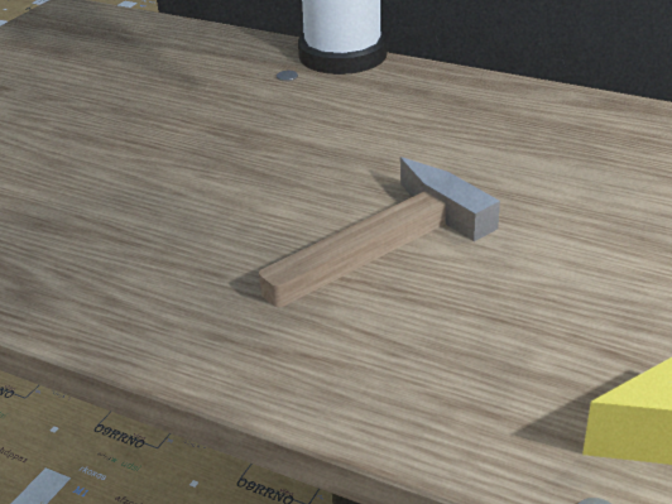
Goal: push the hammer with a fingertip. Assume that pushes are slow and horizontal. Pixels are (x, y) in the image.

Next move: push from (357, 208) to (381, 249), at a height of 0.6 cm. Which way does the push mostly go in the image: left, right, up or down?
down

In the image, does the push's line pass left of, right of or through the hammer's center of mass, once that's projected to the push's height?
Left of it

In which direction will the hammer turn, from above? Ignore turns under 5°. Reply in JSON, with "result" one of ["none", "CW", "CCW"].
{"result": "CCW"}
